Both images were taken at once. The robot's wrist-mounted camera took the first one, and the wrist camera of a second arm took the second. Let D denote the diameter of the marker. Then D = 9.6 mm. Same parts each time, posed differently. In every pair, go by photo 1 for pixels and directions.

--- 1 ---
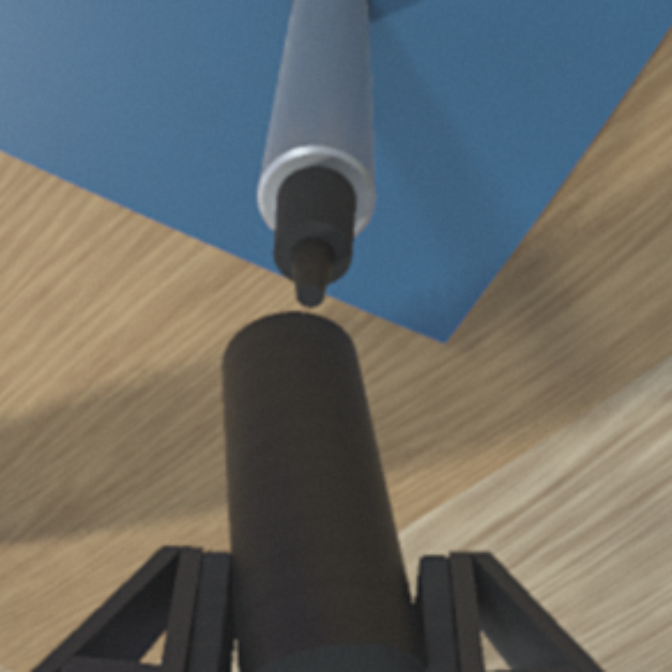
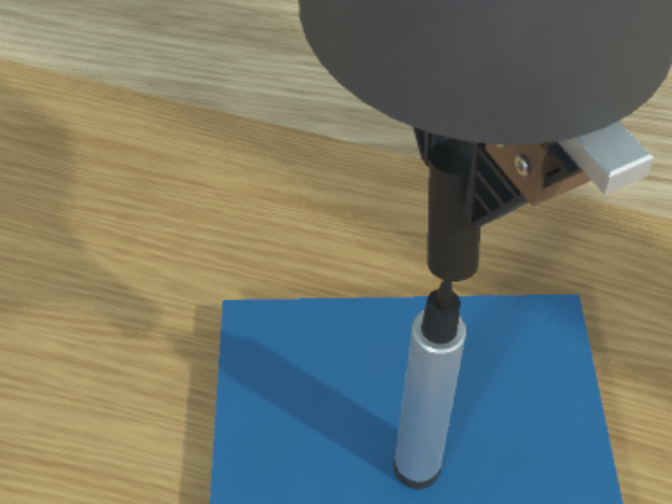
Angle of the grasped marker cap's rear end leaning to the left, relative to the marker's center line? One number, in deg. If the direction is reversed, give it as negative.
-8
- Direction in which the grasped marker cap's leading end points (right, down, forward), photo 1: [-0.14, -0.48, 0.87]

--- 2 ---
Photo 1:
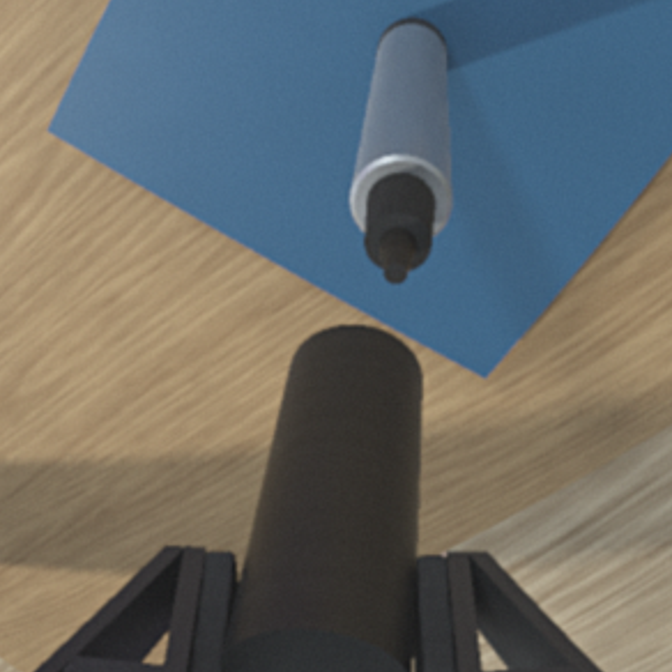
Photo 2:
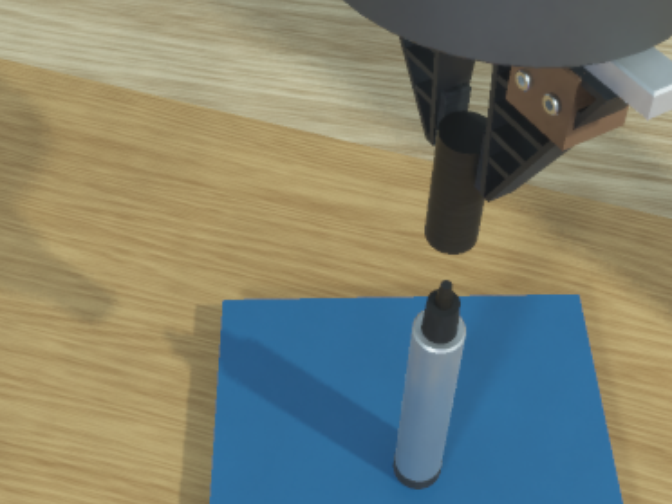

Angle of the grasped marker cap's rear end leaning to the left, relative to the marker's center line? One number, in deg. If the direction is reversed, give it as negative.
0
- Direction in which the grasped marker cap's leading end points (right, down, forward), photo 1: [0.08, -0.40, 0.91]

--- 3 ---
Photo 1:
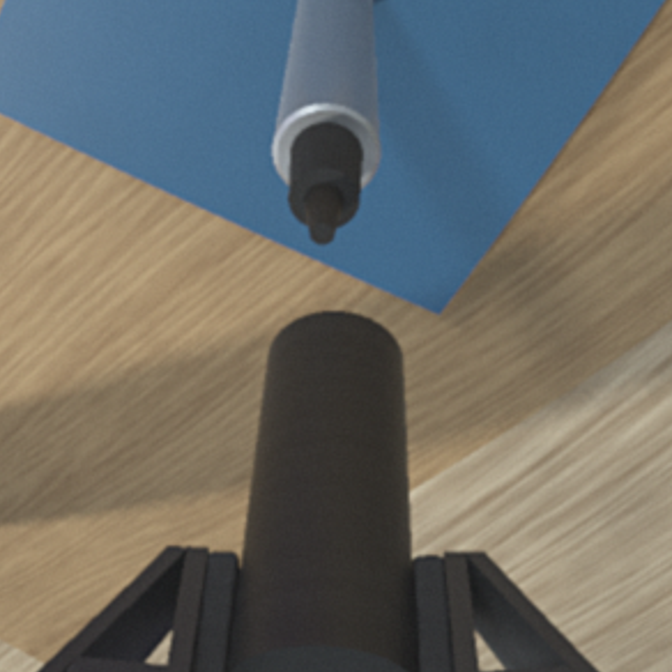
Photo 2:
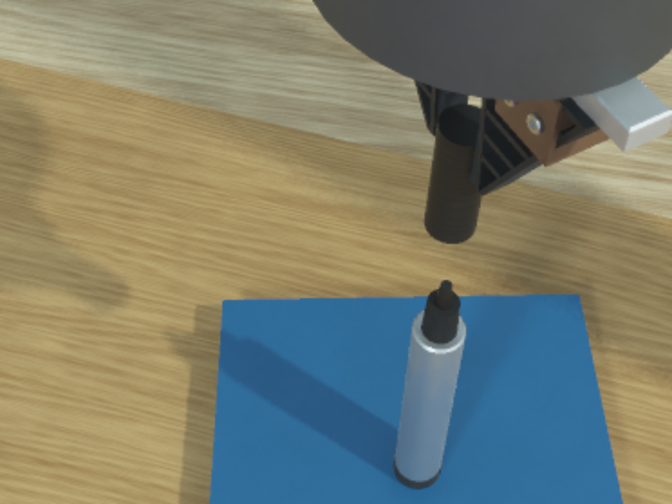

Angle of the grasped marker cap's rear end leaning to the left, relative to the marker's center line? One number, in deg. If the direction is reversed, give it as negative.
1
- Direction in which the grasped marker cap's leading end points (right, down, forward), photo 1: [0.01, -0.48, 0.88]

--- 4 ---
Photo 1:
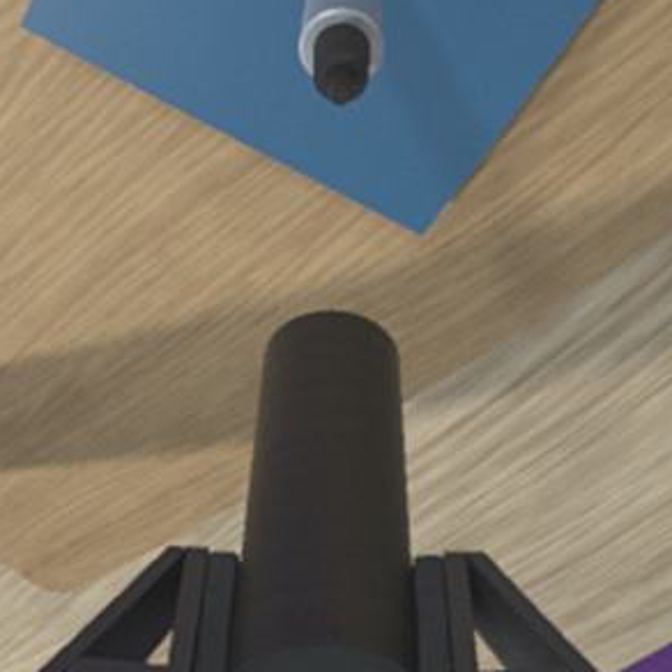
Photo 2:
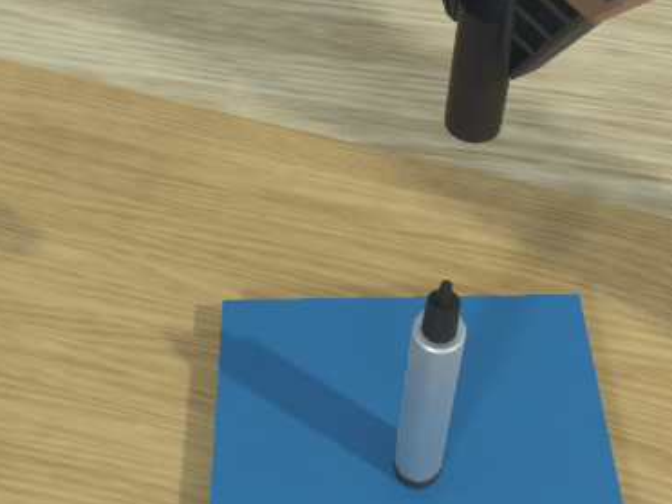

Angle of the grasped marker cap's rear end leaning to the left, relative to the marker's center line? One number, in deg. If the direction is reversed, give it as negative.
0
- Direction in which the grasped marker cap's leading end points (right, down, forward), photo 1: [0.00, -0.48, 0.88]

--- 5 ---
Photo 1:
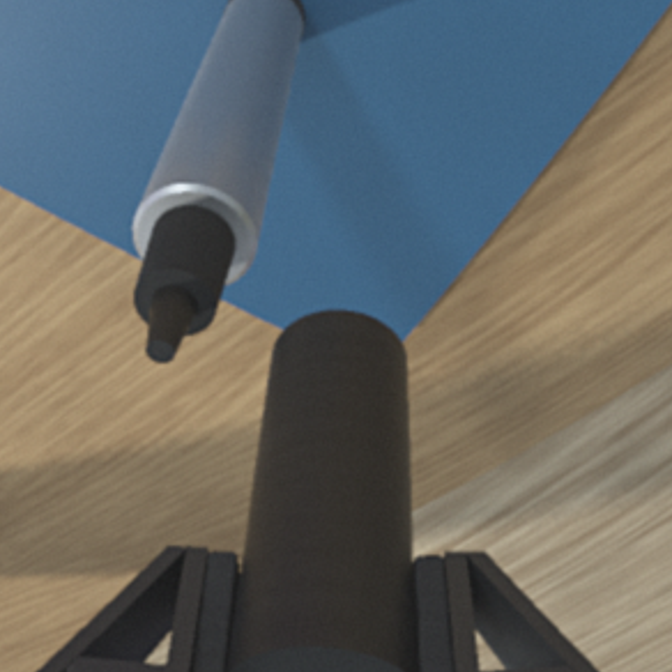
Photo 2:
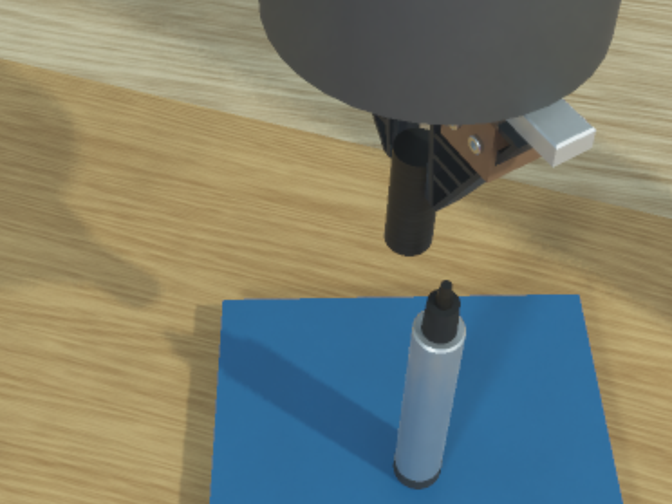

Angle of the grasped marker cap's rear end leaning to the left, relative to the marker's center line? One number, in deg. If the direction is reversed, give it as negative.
0
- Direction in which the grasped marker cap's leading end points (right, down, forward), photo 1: [0.02, -0.48, 0.88]
